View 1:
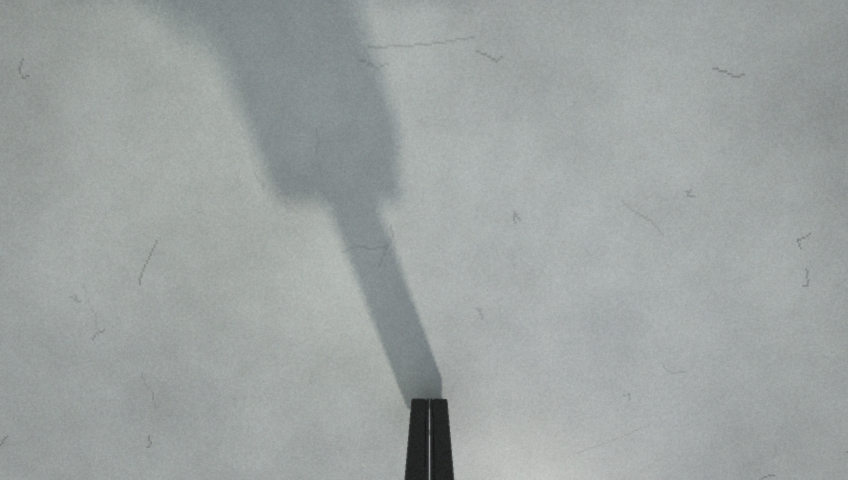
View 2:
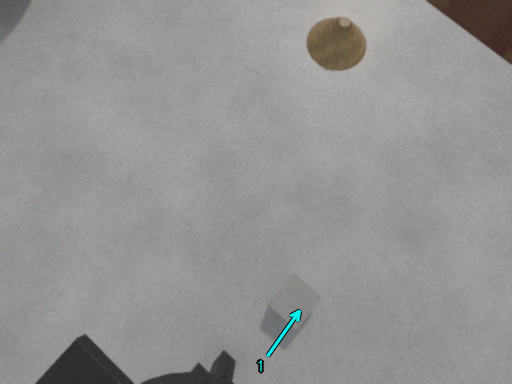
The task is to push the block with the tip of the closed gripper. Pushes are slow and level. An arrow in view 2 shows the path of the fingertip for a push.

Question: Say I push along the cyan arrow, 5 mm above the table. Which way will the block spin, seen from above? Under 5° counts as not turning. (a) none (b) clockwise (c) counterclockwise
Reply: c
